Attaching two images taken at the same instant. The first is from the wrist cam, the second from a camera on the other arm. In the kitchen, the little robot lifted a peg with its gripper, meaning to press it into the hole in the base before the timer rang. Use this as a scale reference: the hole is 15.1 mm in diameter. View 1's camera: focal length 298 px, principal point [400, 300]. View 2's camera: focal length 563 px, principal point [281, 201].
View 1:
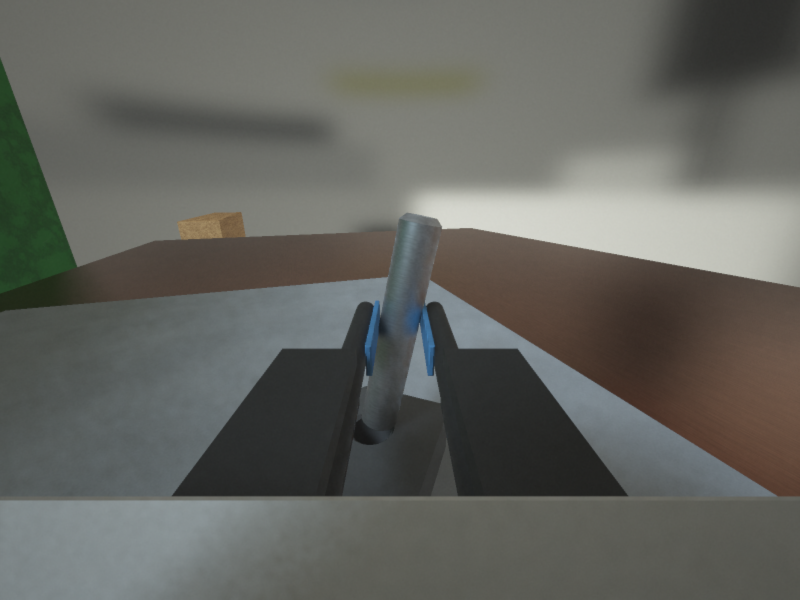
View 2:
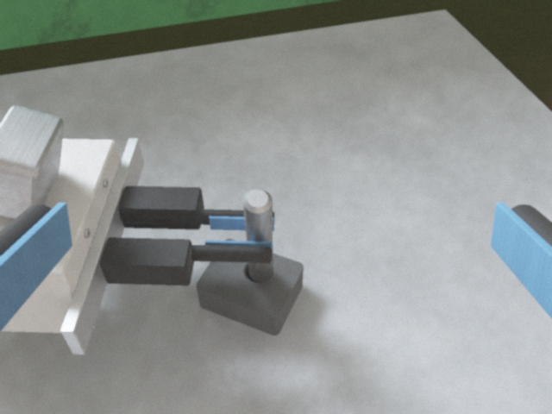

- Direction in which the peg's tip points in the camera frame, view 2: [-0.01, 0.55, 0.84]
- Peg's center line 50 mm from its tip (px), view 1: [403, 301]
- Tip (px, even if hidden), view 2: [261, 273]
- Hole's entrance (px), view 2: [258, 270]
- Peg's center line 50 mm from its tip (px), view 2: [259, 229]
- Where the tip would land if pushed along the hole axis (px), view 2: [261, 274]
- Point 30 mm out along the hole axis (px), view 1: [369, 358]
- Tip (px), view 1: [378, 421]
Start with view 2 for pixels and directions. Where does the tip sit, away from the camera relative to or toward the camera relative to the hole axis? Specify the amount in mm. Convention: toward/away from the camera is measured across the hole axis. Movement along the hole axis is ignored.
Toward, 3 mm
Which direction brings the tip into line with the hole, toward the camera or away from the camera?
Away
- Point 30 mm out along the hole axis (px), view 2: [257, 236]
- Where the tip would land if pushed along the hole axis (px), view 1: [378, 424]
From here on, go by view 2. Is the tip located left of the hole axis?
No
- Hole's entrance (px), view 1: [371, 426]
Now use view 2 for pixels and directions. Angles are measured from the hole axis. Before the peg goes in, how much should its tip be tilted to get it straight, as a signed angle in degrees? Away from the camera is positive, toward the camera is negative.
-11°
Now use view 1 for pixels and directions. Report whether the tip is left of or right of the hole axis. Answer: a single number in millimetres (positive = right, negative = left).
3
